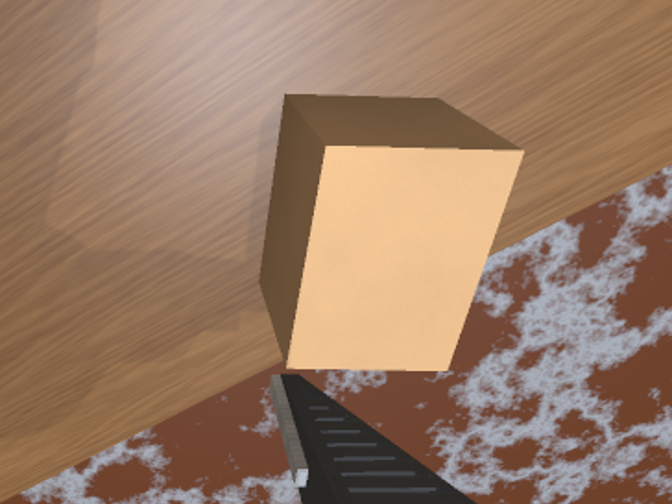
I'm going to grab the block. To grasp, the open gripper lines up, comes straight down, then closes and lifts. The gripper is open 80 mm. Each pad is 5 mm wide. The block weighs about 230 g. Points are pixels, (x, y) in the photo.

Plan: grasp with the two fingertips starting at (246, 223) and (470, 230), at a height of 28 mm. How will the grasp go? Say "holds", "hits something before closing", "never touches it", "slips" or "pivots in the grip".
holds
